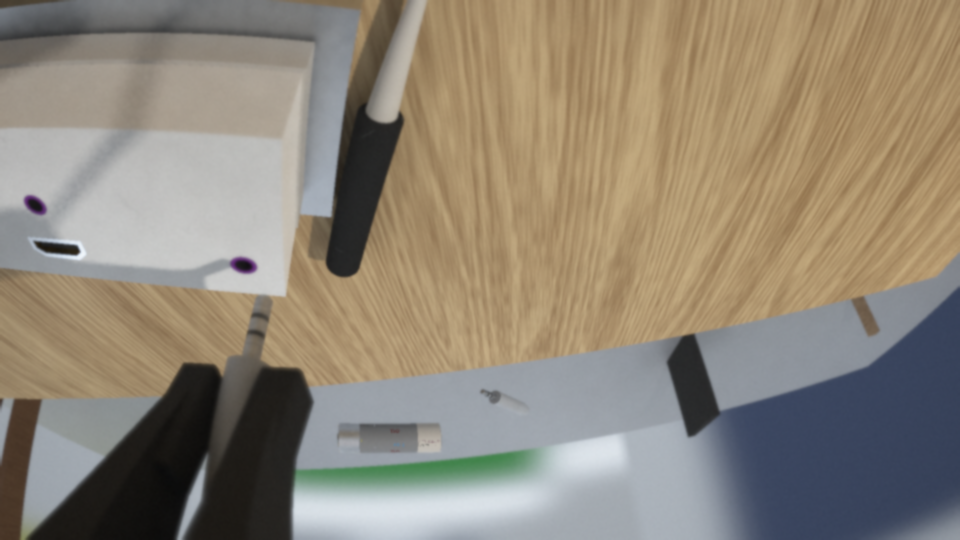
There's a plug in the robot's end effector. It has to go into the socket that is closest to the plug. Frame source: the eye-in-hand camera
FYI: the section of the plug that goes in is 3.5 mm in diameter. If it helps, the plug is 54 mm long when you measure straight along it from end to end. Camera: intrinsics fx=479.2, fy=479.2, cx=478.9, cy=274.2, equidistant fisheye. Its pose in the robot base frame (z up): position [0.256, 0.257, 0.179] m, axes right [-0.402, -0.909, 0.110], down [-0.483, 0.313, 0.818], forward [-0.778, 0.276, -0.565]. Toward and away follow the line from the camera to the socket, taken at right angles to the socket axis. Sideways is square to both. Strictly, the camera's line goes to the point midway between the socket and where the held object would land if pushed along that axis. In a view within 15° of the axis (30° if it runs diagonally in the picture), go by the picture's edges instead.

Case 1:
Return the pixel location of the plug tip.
(265, 297)
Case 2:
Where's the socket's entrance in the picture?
(243, 265)
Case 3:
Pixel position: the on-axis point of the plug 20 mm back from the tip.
(243, 397)
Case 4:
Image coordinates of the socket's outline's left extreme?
(234, 263)
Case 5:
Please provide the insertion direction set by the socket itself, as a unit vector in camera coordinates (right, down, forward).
[-0.11, -0.82, 0.57]
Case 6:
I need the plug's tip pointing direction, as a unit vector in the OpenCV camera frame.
[-0.01, -0.83, 0.56]
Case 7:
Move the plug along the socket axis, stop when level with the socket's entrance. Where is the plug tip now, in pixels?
(273, 245)
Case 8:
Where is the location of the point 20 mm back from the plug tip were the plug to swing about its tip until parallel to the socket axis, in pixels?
(252, 397)
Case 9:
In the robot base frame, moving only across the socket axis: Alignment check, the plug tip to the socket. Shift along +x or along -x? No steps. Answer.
-x
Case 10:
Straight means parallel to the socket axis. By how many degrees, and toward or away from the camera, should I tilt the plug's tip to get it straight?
3 degrees, away from the camera.
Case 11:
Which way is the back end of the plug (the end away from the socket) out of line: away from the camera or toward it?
Away from the camera
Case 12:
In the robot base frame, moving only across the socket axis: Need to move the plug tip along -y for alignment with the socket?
No
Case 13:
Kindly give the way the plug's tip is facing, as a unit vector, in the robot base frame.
[-0.03, -0.09, -1.00]
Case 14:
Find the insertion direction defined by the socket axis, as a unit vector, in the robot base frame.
[0.00, 0.00, -1.00]
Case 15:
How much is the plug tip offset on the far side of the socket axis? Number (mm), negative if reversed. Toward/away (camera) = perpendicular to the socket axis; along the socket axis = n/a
-9.2
